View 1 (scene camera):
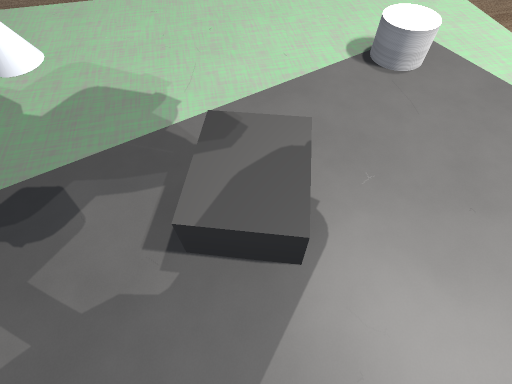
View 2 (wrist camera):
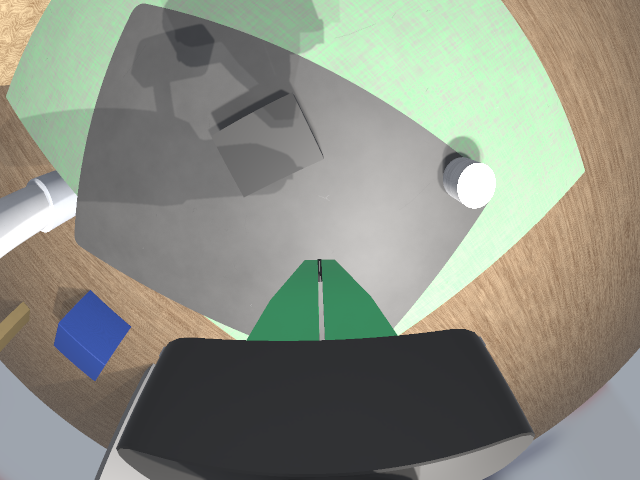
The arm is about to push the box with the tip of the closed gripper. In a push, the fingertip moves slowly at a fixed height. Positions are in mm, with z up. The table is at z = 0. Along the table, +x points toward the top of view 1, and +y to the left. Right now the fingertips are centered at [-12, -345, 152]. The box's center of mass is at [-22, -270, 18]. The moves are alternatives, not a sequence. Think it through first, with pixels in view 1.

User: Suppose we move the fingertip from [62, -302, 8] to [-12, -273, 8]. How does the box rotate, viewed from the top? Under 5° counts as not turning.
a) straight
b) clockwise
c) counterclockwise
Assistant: Center of mass: [251, 182]
Path: [292, 106] to [257, 178]
The line of the push goes through the center of mass.
That leaves almost no lever to turn it.
Answer: a

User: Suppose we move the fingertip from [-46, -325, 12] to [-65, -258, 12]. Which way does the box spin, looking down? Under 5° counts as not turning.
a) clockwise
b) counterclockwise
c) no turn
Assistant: Center of mass: [251, 182]
Path: [344, 220] to [231, 250]
Looking along the push, its line passes 38 mm left of the center of mass.
Pushing on the left turns it clockwise.
Answer: a

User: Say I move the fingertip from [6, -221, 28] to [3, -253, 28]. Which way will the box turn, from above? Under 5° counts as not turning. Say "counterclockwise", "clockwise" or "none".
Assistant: Center of mass: [251, 182]
Path: [177, 140] to [226, 142]
Looking along the push, its line passes 23 mm left of the center of mass.
Pushing on the left turns it clockwise.
Answer: clockwise

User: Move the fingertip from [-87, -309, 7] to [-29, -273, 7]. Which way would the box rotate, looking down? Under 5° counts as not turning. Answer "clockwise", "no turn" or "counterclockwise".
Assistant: Center of mass: [251, 182]
Path: [325, 292] to [256, 201]
Looking along the push, its line passes 1 mm left of the center of mass.
That leaves almost no lever to turn it.
Answer: no turn
